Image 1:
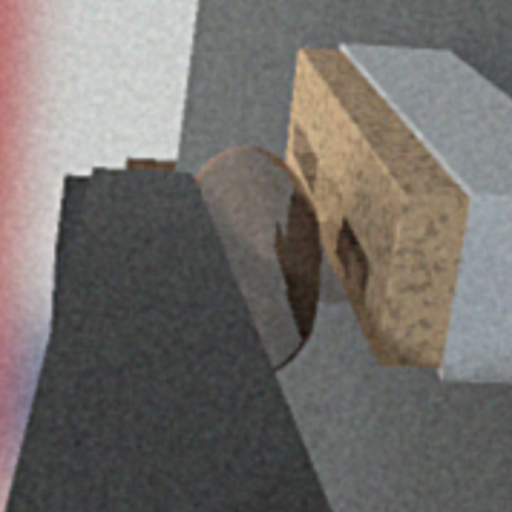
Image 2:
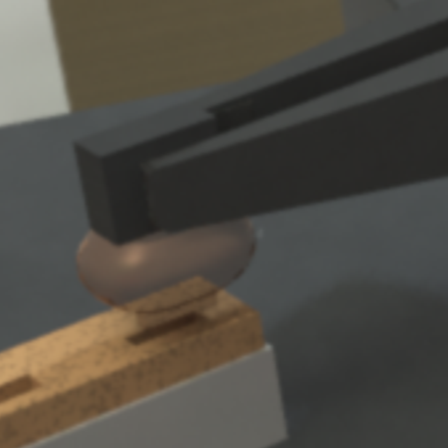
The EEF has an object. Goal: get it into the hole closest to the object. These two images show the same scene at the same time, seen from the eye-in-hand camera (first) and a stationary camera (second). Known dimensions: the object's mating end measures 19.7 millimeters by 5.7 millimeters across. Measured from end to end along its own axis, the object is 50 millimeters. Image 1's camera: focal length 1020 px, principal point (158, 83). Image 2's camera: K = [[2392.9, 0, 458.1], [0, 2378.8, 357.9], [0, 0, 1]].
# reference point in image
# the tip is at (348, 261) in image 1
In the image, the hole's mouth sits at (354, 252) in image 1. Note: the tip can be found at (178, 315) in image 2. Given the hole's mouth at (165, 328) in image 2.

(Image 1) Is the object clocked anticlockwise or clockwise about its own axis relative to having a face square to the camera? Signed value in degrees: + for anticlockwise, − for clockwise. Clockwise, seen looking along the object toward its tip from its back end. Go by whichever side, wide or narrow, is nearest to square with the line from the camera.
-26
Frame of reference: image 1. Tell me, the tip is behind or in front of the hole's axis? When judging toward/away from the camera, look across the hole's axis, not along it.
in front
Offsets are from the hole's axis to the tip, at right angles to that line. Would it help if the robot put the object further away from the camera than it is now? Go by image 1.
Yes
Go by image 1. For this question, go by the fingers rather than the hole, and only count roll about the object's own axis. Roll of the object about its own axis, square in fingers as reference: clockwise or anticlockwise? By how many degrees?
5° anticlockwise
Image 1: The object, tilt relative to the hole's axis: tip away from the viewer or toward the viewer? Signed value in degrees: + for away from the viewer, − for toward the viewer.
0
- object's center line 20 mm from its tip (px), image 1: (233, 255)
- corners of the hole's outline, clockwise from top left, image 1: (343, 213), (370, 262), (365, 294), (339, 243)
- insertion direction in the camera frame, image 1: [1.00, 0.06, 0.06]
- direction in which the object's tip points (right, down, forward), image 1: [1.00, 0.06, 0.06]
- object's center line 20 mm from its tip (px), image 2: (165, 242)
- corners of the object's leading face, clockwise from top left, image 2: (139, 324), (205, 298), (216, 305), (150, 332)
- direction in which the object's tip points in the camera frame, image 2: [0.11, 0.88, 0.47]
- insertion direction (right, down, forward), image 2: [0.11, 0.88, 0.47]
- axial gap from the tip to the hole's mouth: 2 mm
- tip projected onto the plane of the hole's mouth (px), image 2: (179, 322)
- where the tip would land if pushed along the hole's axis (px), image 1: (359, 261)
